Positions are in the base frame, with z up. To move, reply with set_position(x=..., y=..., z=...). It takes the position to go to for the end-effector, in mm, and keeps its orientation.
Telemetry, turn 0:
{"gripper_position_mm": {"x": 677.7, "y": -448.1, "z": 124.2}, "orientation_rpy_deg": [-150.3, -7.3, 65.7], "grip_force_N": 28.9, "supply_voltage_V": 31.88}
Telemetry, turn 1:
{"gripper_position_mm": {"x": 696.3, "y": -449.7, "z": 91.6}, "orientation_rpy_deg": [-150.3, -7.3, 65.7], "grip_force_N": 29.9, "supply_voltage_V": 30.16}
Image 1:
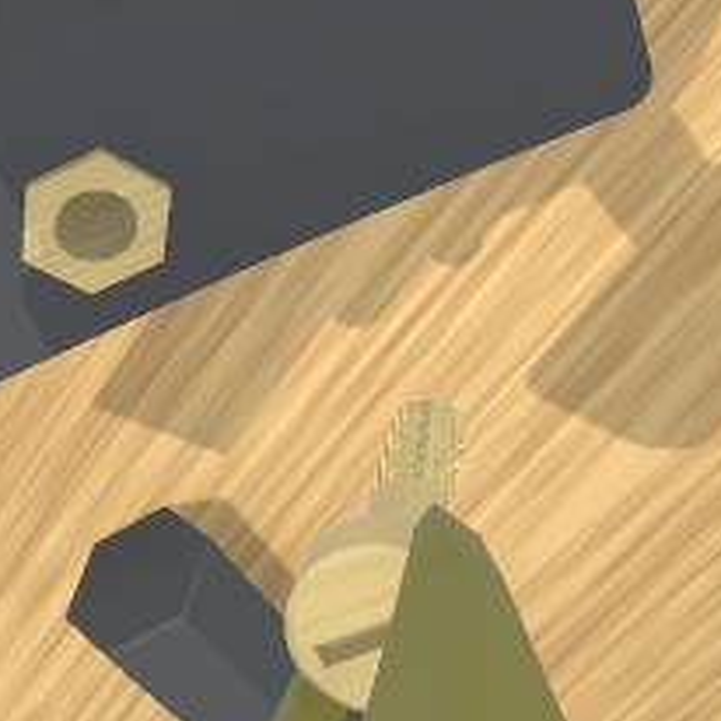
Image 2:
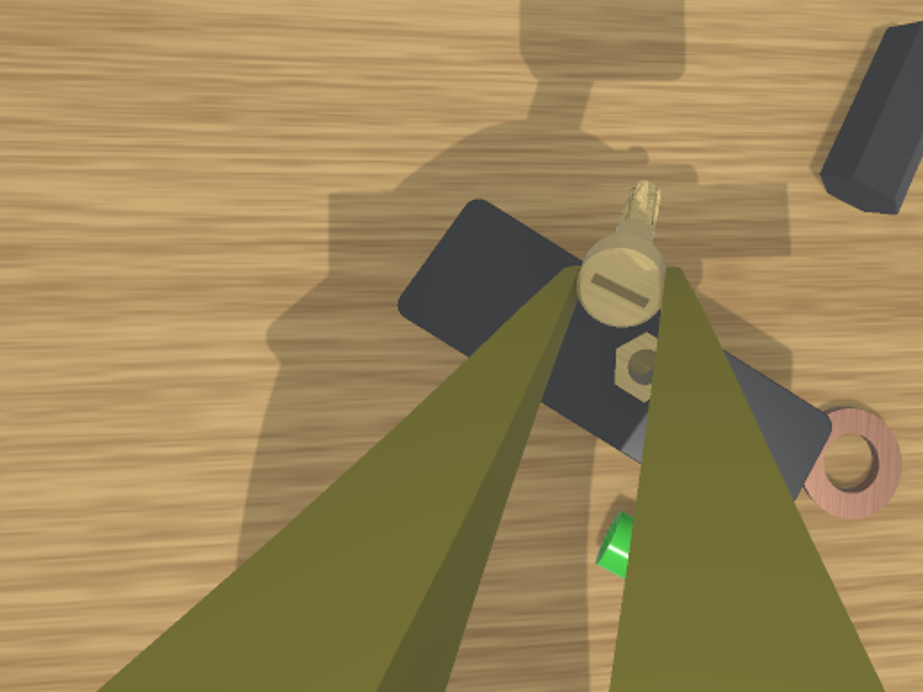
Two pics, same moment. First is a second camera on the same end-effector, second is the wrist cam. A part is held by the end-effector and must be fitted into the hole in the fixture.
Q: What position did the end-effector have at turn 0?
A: {"x": 677.7, "y": -448.1, "z": 124.2}
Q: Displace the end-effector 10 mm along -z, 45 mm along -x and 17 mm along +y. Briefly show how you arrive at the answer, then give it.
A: Now at {"x": 696.3, "y": -449.7, "z": 91.6}
Move by {"x": -45.0, "y": 17.0, "z": -10.0}
x: 696.3 - 45.0 = 651.3
y: -449.7 + 17.0 = -432.7
z: 91.6 - 10.0 = 81.6
Final answer: set_position(x=651.3, y=-432.7, z=81.6)
